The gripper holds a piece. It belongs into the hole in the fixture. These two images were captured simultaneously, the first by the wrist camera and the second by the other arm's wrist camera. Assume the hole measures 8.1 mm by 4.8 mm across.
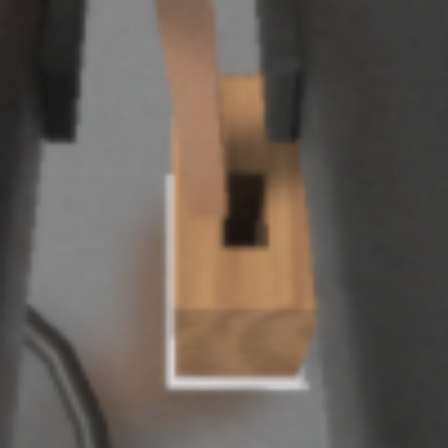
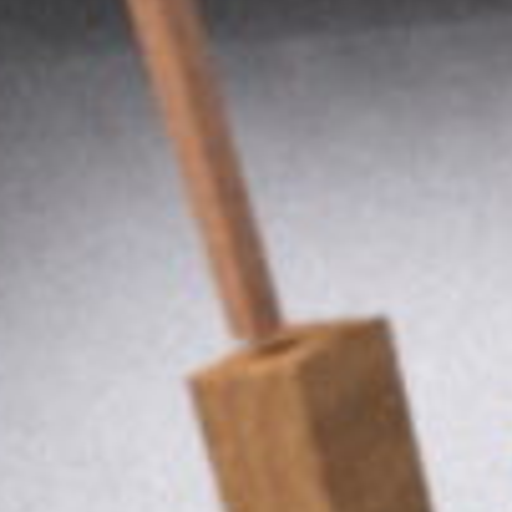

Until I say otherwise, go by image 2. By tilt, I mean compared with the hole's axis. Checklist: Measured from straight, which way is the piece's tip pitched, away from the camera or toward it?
The tip is pitched 3° toward the camera.
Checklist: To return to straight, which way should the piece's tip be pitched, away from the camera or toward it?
The tip should be pitched 3° away from the camera.
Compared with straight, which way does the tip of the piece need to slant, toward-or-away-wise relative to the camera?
Away from the camera
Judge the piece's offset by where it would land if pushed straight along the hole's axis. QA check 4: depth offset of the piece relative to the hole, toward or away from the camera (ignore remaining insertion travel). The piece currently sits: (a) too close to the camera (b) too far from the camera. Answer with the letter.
b
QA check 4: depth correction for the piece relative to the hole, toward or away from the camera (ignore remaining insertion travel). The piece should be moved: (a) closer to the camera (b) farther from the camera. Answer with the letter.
a
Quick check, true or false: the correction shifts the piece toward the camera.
True
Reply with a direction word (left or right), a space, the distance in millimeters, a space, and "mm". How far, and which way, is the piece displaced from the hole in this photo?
left 1.9 mm
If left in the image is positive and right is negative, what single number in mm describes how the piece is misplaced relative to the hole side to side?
+1.9 mm
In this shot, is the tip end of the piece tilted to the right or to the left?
It's tilted to the right.
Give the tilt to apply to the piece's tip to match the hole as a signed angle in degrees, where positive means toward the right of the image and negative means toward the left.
-2°
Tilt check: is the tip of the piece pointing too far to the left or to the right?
right
